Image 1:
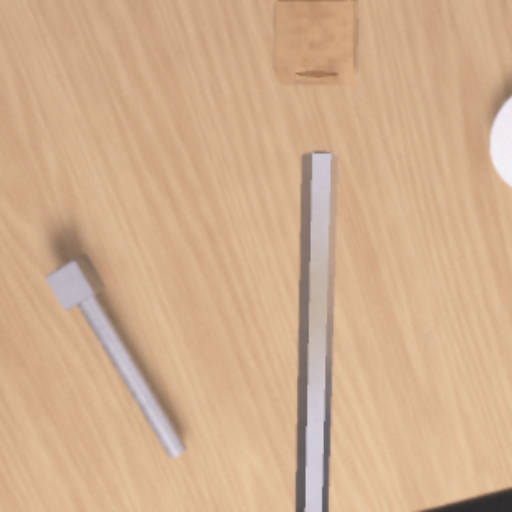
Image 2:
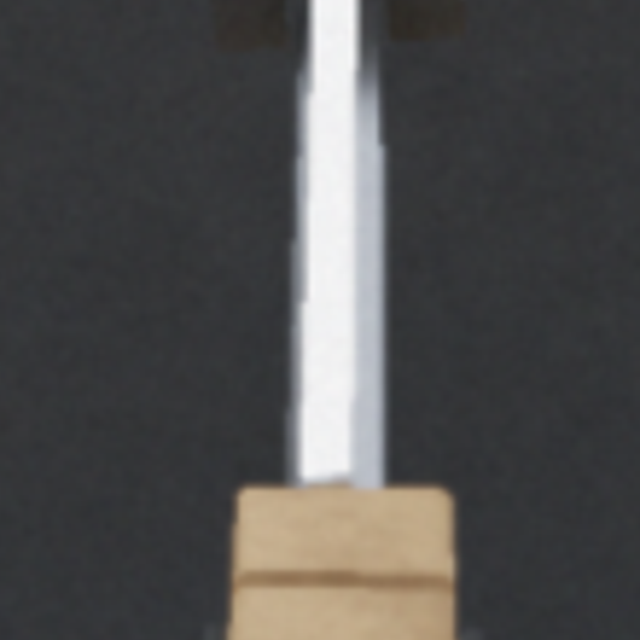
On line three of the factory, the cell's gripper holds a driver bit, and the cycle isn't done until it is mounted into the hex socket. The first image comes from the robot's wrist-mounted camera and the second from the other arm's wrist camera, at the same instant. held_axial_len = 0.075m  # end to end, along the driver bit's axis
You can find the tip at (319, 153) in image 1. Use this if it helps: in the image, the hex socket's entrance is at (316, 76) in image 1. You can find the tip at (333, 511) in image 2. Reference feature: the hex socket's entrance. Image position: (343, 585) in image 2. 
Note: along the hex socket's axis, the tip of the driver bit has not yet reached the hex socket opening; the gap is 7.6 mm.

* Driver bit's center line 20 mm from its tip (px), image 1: (315, 336)
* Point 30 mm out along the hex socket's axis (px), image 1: (310, 357)
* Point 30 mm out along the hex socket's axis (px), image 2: (347, 236)
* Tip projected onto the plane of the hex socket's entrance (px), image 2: (331, 611)
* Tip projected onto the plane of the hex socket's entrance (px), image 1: (321, 78)

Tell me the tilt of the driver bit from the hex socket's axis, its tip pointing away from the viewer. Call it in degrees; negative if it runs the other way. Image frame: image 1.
1

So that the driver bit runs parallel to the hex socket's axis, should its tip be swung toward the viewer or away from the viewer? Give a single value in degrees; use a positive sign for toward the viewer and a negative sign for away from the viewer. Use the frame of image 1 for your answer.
1

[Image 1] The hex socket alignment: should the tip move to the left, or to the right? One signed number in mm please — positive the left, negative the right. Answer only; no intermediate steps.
0.6

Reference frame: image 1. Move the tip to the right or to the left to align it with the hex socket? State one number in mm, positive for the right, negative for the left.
-0.6

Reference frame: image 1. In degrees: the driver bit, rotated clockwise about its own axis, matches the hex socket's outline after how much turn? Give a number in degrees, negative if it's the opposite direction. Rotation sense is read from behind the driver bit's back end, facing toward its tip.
19

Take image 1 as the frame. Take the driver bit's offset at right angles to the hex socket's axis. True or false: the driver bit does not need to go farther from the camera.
True

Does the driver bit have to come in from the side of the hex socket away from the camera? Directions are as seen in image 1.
Yes

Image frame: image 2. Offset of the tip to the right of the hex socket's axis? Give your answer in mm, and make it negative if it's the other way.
-0.5

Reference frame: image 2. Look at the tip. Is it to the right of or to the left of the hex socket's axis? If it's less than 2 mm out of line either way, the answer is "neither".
neither
